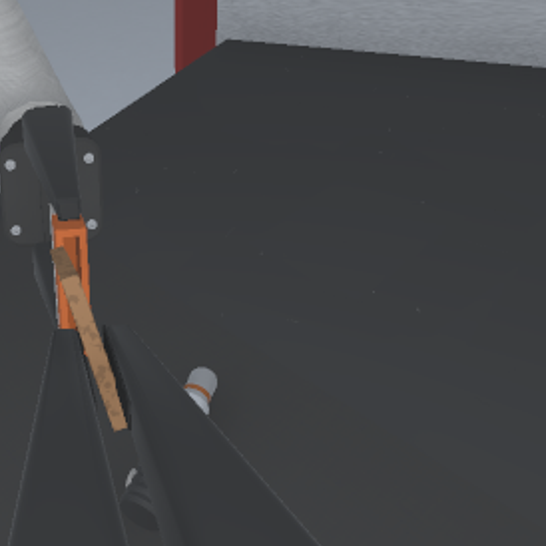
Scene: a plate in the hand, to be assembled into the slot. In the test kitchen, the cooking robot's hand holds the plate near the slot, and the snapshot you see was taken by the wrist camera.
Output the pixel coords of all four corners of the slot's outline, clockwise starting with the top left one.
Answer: [62, 237], [79, 236], [85, 351], [70, 352]
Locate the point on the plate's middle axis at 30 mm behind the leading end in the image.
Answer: [91, 342]
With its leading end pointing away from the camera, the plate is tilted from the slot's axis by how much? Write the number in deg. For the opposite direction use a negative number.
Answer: 10.5
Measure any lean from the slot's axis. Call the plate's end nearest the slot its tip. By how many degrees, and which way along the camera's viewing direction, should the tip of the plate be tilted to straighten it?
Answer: 10.5° toward the camera
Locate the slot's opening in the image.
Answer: [74, 296]
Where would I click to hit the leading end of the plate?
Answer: [77, 308]
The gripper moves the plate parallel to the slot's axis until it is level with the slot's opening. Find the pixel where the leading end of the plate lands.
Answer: [74, 295]
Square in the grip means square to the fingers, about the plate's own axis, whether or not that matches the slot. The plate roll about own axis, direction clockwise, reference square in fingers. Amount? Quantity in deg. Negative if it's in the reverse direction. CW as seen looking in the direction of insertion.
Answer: -14.7
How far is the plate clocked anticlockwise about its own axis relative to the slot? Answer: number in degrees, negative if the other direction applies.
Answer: 14.6
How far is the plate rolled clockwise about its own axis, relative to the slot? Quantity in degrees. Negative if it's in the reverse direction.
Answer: -14.6
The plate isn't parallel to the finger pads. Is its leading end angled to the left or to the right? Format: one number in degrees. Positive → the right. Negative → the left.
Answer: -1.0
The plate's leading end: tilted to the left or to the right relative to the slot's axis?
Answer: Left
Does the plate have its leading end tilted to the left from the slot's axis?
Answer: Yes
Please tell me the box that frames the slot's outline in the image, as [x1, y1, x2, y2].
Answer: [62, 236, 85, 352]
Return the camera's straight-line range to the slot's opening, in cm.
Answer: 18.2 cm
